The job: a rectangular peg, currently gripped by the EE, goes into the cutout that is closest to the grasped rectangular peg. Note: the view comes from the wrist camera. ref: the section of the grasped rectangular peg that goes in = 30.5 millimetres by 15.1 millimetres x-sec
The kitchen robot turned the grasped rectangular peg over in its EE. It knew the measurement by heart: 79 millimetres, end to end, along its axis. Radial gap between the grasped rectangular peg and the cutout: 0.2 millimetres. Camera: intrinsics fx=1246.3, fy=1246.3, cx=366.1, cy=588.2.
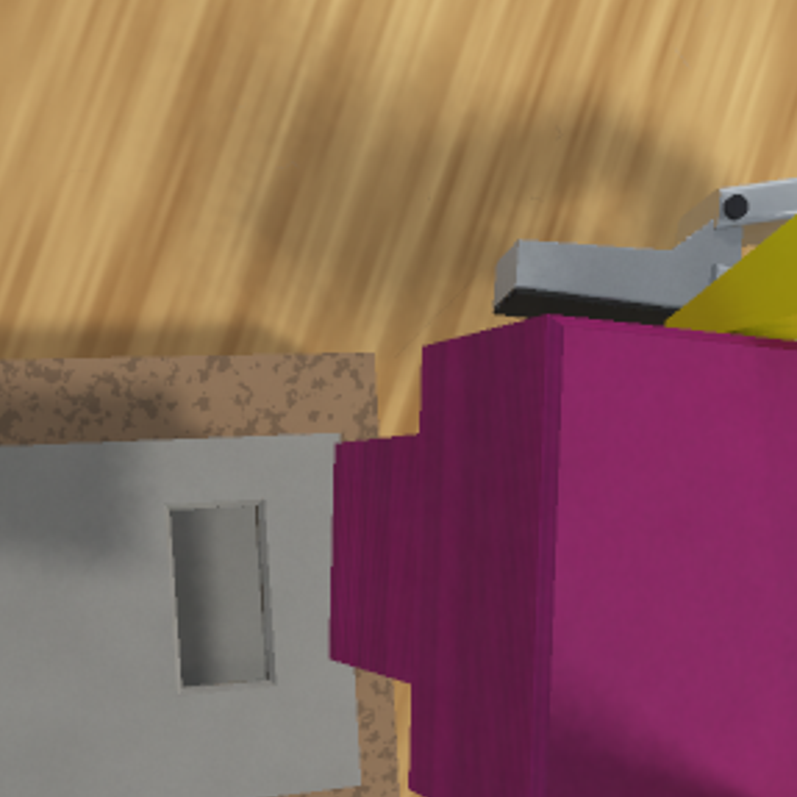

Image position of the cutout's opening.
x=221, y=596
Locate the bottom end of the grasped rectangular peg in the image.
x=380, y=552
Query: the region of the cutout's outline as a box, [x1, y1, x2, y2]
[170, 505, 270, 689]
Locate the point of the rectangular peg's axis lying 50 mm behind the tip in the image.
x=572, y=569
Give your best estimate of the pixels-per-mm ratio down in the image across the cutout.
5.7
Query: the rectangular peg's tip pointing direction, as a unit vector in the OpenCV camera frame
[-0.40, -0.06, 0.91]
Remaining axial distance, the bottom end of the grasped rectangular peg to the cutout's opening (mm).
Unclear when looking along the axis: about 27 to 50 mm. A look from the side would help.
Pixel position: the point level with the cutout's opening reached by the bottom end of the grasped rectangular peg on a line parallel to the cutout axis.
x=302, y=548
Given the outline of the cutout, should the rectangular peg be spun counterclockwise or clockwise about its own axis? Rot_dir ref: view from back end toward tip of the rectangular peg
counterclockwise
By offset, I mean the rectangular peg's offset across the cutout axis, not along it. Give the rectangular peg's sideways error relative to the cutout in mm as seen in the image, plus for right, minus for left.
+14.7 mm
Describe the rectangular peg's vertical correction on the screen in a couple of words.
Move it down
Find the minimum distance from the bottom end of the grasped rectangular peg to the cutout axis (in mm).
16.9 mm
